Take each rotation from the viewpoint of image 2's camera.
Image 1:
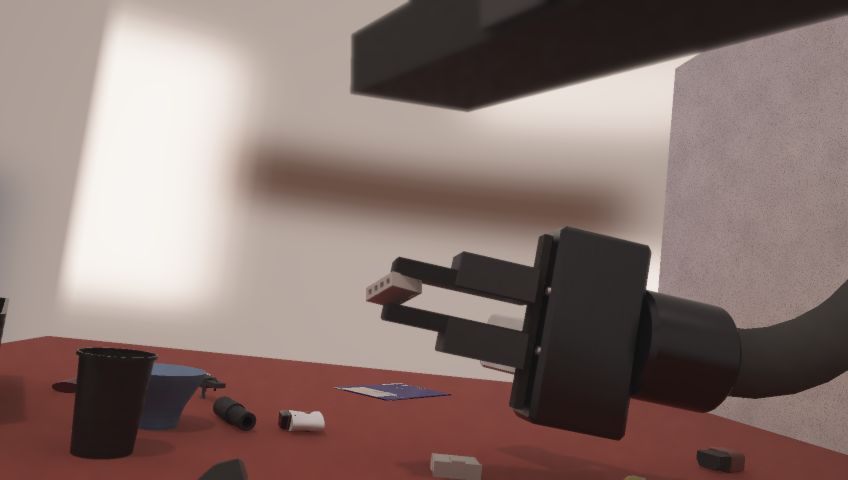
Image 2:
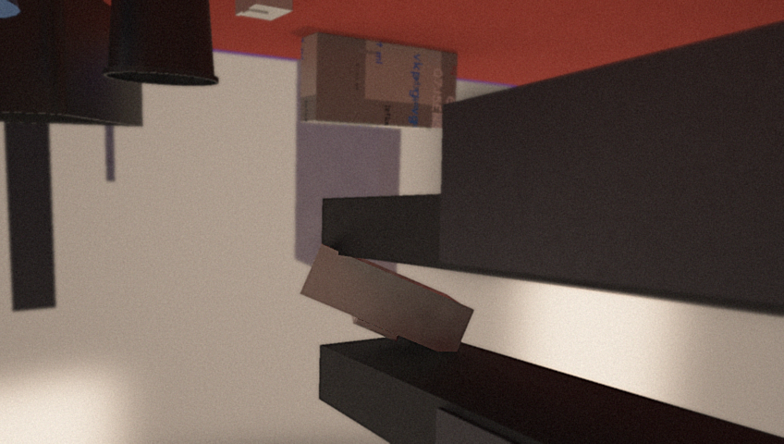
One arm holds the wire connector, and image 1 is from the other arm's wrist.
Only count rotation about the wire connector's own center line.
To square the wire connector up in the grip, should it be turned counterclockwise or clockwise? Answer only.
counterclockwise
